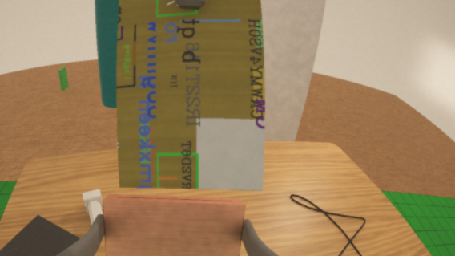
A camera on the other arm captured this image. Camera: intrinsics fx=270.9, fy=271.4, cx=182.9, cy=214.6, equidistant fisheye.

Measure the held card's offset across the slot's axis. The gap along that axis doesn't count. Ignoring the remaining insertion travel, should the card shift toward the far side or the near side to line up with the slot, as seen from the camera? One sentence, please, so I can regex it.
It should shift toward the far side.

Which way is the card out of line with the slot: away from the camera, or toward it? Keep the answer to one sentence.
It is out of line toward the camera.

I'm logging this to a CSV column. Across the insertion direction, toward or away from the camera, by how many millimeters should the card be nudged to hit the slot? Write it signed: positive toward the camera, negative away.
-26.9

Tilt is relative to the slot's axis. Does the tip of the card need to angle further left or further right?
Further left

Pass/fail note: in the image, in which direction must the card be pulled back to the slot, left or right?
Left

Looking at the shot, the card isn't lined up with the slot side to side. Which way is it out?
Right

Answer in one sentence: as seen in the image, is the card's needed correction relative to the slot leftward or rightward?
Its needed correction is leftward.
